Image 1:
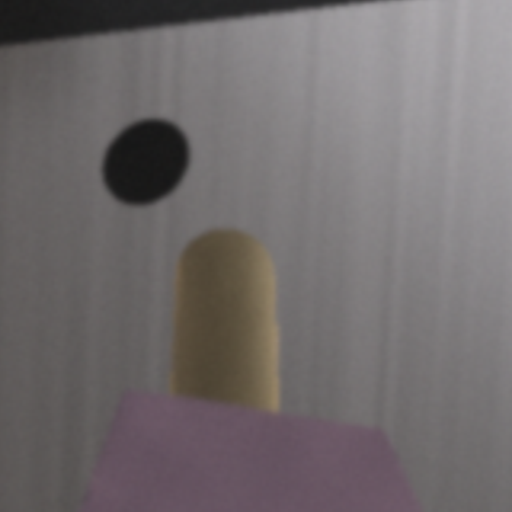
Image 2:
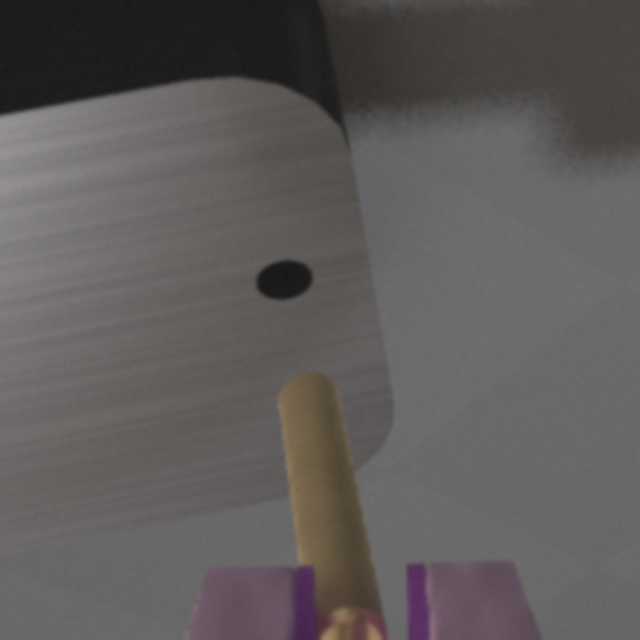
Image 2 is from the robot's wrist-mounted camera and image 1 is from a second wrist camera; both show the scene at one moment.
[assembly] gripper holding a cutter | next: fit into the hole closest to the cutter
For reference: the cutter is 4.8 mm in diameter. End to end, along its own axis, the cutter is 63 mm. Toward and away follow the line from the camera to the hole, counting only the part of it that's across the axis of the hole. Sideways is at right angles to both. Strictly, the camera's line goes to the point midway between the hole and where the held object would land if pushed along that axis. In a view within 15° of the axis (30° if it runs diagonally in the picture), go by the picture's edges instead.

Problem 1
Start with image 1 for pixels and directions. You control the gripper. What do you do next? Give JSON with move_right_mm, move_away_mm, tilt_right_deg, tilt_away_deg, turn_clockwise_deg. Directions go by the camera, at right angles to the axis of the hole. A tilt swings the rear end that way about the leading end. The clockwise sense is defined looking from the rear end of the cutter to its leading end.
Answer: {"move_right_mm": -0.1, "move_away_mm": 0.8, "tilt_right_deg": 17, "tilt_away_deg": 14, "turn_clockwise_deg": 0}
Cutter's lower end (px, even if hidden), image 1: (225, 270)
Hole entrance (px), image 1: (146, 162)
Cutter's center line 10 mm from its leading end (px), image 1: (223, 381)
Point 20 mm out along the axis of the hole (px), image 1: (291, 365)
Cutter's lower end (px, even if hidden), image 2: (308, 396)
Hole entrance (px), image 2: (284, 280)
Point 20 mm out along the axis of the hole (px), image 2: (311, 483)
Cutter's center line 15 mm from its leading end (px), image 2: (327, 512)
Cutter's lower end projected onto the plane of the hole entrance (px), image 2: (292, 275)
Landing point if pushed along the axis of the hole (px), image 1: (139, 150)
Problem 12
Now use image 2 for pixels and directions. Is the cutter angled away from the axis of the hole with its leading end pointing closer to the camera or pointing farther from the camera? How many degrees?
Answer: 22° farther
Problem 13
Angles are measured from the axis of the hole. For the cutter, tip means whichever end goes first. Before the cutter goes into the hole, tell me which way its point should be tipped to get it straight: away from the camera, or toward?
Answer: Toward
